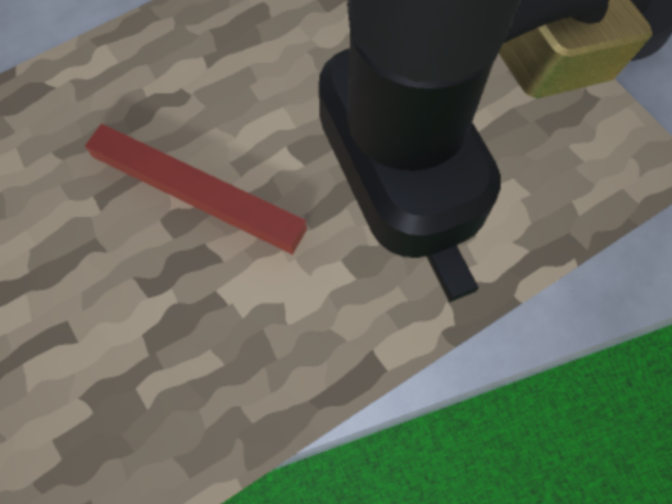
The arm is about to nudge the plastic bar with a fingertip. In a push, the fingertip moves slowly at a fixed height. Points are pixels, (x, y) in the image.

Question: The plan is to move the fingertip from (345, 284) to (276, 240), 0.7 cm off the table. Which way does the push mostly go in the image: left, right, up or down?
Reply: left

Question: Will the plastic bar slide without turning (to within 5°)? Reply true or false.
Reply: true
